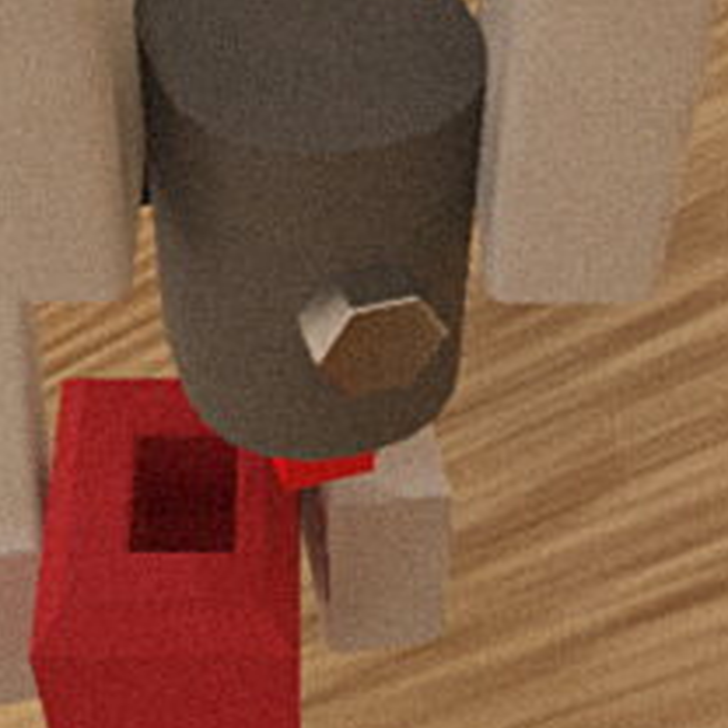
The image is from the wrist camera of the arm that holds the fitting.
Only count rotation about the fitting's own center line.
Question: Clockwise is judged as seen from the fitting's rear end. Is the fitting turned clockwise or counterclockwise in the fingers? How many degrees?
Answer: counterclockwise, 17 degrees
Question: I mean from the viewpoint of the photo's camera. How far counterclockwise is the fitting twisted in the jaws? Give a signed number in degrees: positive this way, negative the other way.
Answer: 17
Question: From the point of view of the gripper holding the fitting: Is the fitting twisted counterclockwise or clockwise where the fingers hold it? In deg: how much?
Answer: counterclockwise, 17 degrees
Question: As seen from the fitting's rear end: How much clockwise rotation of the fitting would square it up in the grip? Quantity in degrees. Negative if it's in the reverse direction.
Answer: 17
